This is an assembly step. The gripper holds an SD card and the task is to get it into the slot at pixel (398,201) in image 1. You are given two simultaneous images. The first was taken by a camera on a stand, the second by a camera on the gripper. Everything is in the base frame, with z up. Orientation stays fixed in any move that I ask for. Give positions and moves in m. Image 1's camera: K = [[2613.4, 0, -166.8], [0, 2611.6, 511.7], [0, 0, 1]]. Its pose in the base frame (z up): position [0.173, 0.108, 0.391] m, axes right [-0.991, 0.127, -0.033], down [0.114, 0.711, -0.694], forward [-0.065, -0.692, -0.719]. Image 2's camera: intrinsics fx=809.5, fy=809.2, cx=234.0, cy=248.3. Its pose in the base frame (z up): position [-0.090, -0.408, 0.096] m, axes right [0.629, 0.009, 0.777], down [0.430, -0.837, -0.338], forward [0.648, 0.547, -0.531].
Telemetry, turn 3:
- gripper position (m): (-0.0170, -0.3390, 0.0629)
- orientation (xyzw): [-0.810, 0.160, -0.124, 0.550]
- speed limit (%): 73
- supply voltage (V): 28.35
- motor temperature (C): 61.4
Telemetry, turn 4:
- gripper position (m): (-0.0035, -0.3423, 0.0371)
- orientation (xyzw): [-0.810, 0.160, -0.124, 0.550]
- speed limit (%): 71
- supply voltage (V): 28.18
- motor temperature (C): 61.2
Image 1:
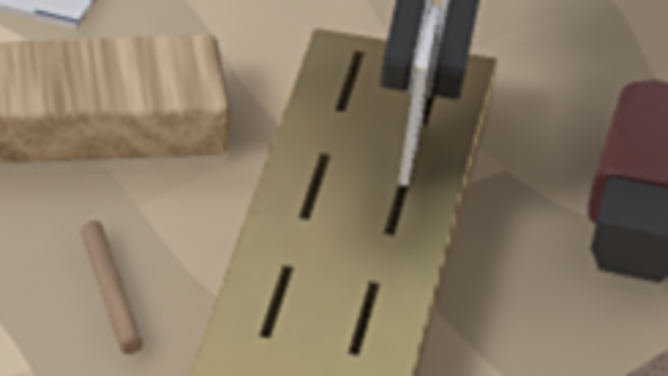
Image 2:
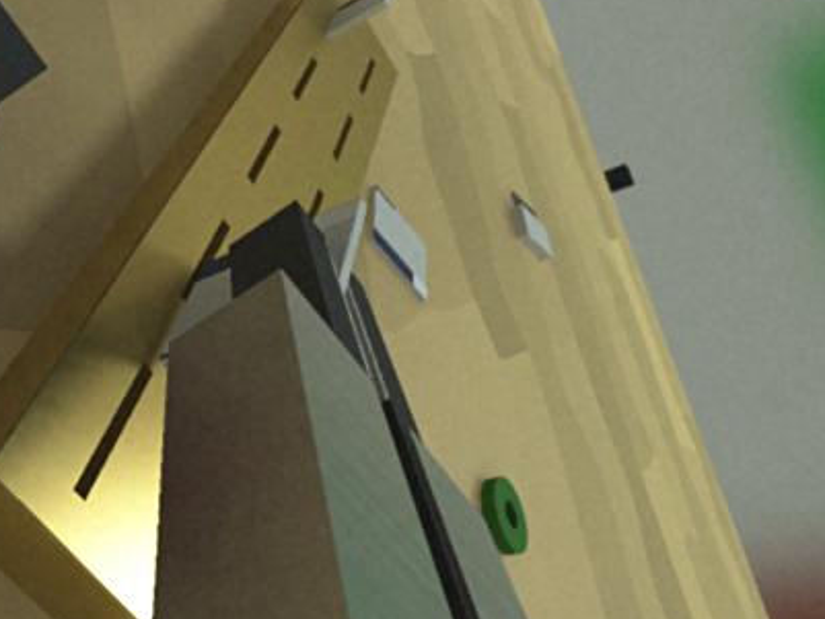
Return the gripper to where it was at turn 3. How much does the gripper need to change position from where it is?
(-0.0135, 0.0033, 0.0258)
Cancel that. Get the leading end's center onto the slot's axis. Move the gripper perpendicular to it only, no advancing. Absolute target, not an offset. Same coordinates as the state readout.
(0.0030, -0.3280, 0.0371)
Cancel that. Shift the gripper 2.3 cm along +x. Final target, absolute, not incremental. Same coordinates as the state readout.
(0.0195, -0.3423, 0.0371)
